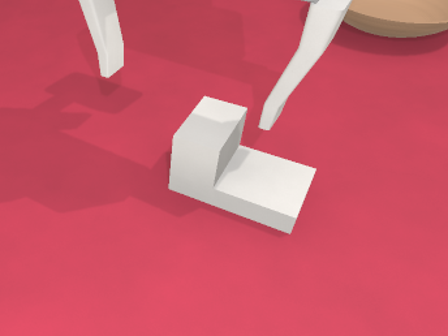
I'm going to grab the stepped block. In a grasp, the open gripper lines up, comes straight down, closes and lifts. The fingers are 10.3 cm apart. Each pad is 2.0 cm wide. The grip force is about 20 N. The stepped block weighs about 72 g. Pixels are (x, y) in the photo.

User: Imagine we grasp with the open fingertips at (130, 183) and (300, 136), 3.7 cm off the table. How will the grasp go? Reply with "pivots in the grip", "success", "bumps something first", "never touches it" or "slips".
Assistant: slips
